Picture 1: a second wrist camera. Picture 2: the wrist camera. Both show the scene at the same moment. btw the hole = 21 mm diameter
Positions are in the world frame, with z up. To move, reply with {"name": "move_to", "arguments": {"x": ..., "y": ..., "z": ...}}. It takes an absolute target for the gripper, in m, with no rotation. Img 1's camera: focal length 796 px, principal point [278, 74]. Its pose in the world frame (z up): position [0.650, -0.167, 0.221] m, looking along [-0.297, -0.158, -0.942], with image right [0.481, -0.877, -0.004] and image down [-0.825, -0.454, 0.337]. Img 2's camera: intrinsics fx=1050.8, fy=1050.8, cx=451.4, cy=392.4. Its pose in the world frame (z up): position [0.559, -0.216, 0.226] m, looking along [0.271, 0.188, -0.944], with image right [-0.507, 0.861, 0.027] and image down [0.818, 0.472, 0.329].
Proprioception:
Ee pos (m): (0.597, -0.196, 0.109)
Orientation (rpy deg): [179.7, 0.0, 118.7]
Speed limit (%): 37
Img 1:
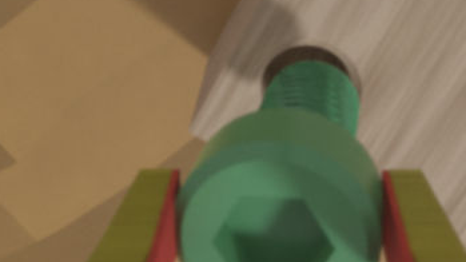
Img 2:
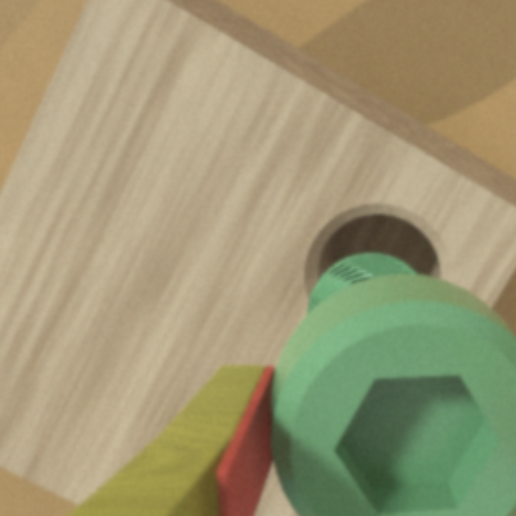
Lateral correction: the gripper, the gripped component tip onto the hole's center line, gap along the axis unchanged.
{"name": "move_to", "arguments": {"x": 0.594, "y": -0.197, "z": 0.109}}

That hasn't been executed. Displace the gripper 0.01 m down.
{"name": "move_to", "arguments": {"x": 0.597, "y": -0.196, "z": 0.099}}
